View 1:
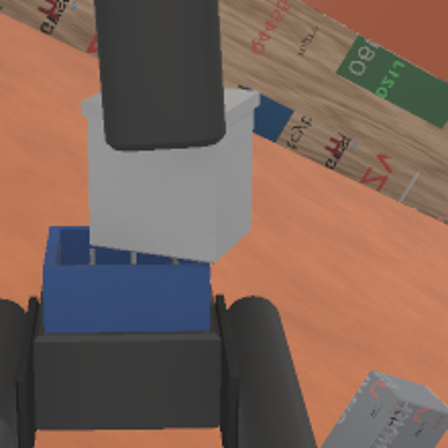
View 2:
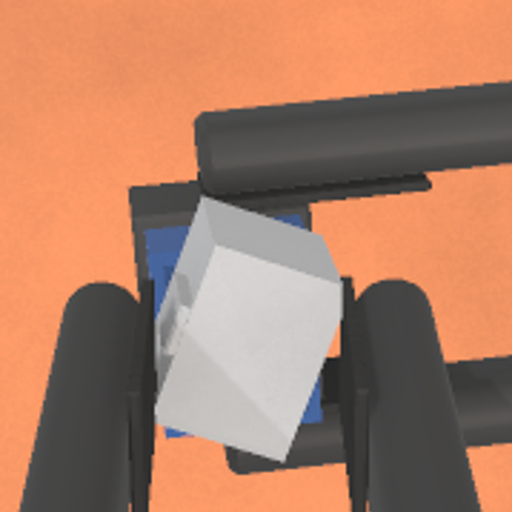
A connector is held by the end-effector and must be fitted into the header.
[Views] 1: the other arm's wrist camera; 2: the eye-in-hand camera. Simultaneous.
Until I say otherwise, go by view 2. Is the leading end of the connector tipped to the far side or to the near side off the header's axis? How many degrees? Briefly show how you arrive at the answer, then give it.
Leading end at (233, 289)
20 mm back along its center line: (249, 352)
If it were straight, that would be at (249, 352)
The difference has a component of 0.0 px to the far side
At about 8.98 px/mm, that's 0.0 / 8.98 = 0.0 mm
Its tail end leans asin(0.0 / 20) = 0° that way
=> 0 degrees
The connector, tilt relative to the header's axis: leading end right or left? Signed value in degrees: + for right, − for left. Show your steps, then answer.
Leading end at (233, 289)
20 mm back along its center line: (249, 352)
If it were straight, that would be at (249, 352)
The difference has a component of 0.0 px right
At about 9.63 px/mm, that's 0.0 / 9.63 = 0.0 mm
Its tail end leans asin(0.0 / 20) = 0° that way
=> 0
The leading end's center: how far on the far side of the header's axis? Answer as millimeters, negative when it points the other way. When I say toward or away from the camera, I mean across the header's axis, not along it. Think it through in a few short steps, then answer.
View 2: leading end at (233, 289), header at (236, 339)
View 1: leading end at (171, 239), header at (126, 246)
Let g be the gap along the axis, d the offset away from view 2's camera, and s the offset to the right in view 2
s ≈ 1.1 mm
In view 2 it looks -5.6 mm out along the axis: 0.36 g + 0.93 d - 0.01 s = -5.6
In view 1 it looks 0.9 mm out along the axis: 0.94 g - 0.05 d - 0.33 s = 0.9
Solving: g = 1.0 mm, d = -6.4 mm
=> -6.4
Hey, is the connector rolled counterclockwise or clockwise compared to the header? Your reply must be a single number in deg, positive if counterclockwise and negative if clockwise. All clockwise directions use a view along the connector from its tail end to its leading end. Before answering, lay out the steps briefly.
Across its leading end, its midline runs from (174, 270) to (292, 308)
Matched to the header, that would run from (170, 296) to (296, 283)
So it's rolled about 25° clockwise
=> -25
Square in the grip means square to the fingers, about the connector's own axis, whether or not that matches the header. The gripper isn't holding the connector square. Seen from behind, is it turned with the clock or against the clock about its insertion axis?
It's turned with the clock.
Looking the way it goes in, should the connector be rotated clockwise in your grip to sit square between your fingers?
No
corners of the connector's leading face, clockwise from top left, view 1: (89, 246), (132, 216), (250, 232), (215, 264)
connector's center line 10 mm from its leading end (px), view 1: (171, 171)
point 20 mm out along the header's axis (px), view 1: (124, 109)
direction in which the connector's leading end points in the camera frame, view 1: [0.00, 0.95, 0.32]
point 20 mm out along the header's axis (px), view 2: (252, 406)
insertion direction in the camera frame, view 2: [-0.09, -0.28, 0.96]
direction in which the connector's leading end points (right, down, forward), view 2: [-0.09, -0.28, 0.96]
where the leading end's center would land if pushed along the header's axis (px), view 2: (233, 286)
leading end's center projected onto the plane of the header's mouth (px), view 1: (171, 245)
